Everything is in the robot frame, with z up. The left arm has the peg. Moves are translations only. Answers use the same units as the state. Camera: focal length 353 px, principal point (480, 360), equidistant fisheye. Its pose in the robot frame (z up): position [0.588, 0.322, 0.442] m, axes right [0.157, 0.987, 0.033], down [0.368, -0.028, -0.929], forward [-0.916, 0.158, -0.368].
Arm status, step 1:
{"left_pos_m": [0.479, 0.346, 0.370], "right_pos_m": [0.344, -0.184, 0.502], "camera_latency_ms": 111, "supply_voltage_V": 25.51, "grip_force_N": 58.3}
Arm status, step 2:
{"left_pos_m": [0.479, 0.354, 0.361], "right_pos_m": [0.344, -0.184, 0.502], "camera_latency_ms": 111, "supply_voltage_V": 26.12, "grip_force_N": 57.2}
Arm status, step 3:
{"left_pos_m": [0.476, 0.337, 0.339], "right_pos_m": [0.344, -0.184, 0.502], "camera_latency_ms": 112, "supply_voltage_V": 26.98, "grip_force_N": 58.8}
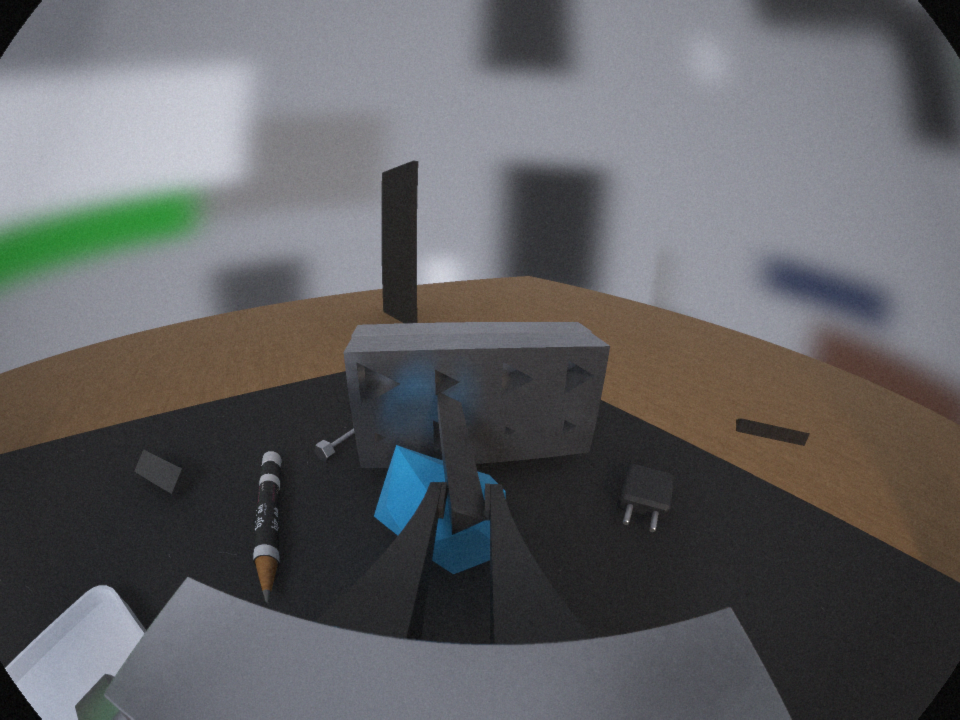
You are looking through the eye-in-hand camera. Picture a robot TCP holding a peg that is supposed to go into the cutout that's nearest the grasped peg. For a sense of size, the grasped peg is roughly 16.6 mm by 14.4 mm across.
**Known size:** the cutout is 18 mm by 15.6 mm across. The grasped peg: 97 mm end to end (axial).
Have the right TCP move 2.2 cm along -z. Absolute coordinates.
[0.344, -0.184, 0.480]
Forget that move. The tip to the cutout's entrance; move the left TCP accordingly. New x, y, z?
[0.466, 0.337, 0.348]
